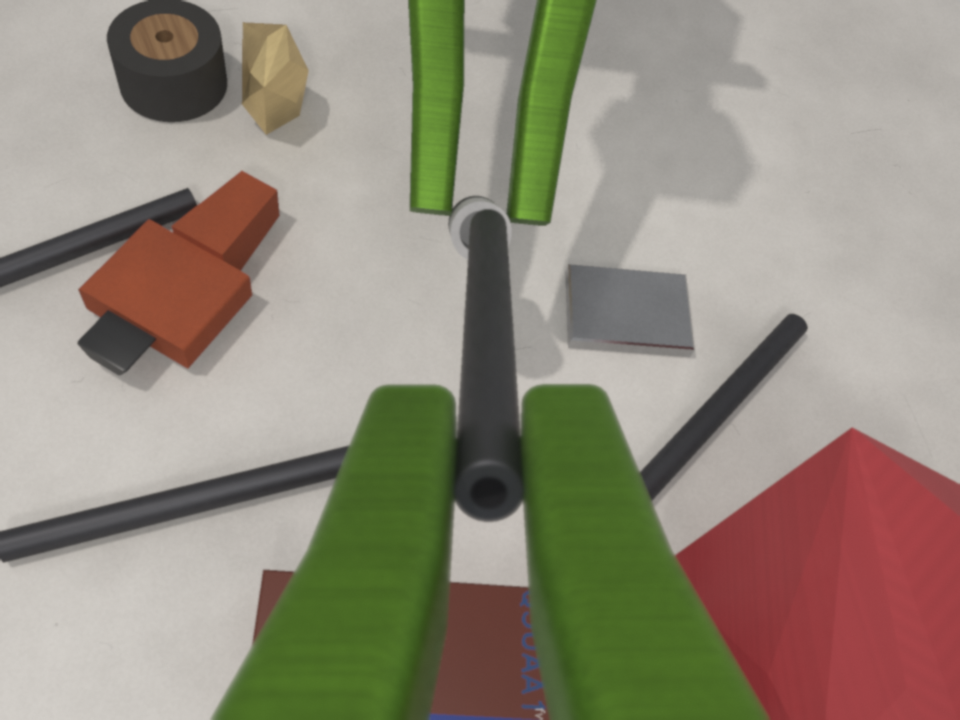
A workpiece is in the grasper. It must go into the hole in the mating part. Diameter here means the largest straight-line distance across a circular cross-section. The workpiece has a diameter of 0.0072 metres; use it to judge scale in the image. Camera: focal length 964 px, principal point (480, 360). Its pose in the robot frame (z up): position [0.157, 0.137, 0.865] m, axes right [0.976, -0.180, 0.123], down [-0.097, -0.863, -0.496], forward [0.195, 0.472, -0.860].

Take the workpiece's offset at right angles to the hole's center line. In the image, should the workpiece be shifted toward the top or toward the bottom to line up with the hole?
Toward the bottom
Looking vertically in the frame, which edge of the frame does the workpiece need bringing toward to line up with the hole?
The bottom edge
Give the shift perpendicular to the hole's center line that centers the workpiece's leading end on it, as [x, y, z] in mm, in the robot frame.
[-0.3, -2.3, -2.2]
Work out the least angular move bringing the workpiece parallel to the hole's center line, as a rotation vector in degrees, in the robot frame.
[-10, 4, 1]
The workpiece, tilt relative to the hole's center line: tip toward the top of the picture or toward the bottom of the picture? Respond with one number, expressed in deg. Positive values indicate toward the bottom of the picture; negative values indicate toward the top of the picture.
-10.7
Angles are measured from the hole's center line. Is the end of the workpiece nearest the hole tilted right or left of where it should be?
right
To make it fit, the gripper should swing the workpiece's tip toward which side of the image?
Left
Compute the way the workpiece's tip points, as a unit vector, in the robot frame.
[0.22, 0.78, -0.59]
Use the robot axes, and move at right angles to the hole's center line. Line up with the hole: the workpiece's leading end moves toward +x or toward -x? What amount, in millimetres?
-x, 0.3 mm
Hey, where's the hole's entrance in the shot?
(481, 232)
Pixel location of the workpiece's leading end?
(488, 226)
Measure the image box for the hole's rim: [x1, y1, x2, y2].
[459, 210, 502, 254]
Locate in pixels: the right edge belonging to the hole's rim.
(502, 232)
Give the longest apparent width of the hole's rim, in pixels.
43 px
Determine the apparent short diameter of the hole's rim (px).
43 px
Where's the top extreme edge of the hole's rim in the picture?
(481, 210)
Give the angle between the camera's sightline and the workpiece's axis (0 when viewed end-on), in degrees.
15.7°
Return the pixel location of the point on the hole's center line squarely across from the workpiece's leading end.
(487, 243)
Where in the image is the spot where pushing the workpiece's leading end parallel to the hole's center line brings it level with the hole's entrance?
(481, 217)
